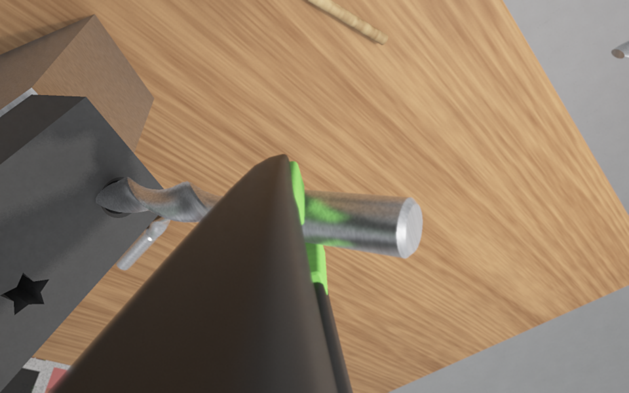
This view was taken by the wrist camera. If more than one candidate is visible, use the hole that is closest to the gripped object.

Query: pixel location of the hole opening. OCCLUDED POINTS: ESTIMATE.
(120, 197)
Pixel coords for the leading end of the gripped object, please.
(111, 192)
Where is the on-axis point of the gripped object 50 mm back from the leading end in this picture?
(207, 204)
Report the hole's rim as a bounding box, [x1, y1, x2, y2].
[103, 180, 137, 214]
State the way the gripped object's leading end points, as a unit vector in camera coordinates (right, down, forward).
[-0.83, -0.07, 0.55]
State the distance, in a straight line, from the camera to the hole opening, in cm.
16.0 cm
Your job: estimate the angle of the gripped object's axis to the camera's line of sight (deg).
30°
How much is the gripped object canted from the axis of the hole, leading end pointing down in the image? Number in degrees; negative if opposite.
+5
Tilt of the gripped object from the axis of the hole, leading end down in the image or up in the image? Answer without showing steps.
down
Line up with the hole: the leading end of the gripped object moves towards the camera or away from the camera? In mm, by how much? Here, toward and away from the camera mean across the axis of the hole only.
away, 4.5 mm
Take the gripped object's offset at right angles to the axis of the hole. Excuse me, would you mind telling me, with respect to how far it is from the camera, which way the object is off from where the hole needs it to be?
Too near the camera
